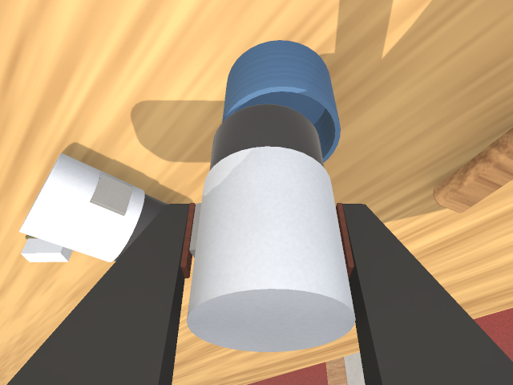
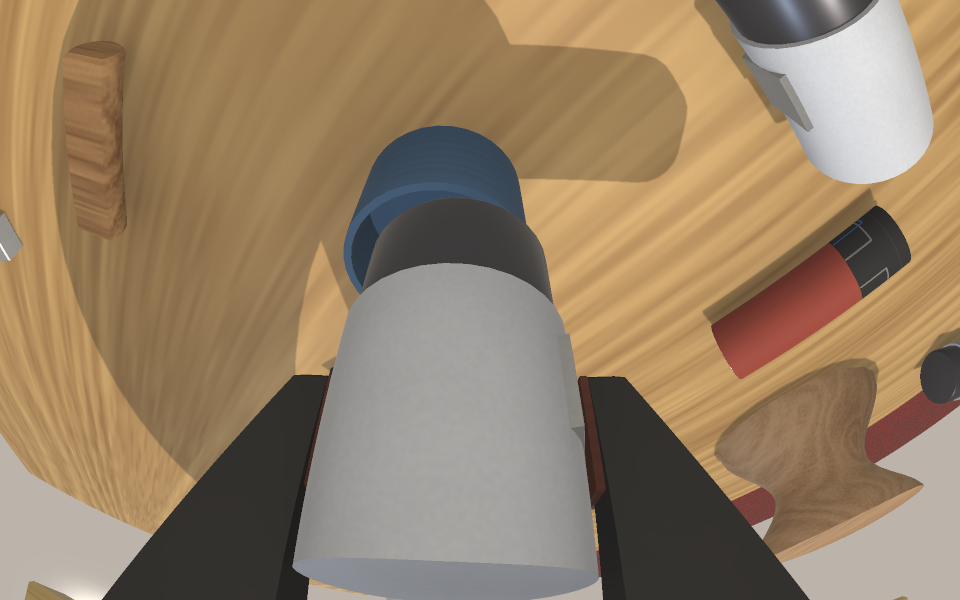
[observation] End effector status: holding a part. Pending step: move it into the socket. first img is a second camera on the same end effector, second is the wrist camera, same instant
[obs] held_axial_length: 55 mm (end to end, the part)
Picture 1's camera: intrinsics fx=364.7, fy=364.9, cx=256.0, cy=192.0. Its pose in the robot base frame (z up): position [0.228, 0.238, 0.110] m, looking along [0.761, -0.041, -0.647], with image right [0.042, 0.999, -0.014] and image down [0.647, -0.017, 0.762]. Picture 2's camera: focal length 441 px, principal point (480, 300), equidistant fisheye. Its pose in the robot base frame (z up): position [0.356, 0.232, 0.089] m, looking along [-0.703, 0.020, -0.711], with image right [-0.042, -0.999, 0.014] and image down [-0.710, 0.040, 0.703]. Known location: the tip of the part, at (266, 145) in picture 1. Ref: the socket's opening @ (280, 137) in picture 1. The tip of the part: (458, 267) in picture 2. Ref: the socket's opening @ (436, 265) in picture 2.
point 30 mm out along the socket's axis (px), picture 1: (283, 217)
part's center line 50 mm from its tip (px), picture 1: (270, 304)
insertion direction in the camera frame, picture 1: [0.01, -0.76, 0.65]
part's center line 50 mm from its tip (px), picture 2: (446, 551)
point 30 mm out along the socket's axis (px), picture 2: (425, 400)
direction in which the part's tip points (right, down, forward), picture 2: [0.00, -0.70, 0.71]
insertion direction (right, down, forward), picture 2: [-0.01, -0.70, 0.71]
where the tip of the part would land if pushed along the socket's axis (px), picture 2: (458, 260)
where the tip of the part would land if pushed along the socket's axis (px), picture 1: (266, 140)
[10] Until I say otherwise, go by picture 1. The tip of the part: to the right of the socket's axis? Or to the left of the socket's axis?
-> left
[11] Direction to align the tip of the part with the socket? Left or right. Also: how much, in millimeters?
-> right, 4.4 mm
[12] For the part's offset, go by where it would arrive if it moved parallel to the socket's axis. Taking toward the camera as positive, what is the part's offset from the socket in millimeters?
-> -0.9 mm
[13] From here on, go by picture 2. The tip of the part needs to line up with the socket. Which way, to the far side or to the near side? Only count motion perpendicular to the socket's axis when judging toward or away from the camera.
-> far side
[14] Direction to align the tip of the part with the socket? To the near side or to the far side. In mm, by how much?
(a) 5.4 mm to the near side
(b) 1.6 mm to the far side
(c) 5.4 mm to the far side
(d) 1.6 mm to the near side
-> b
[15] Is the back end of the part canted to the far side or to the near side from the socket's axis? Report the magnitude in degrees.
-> far side, 0.1°
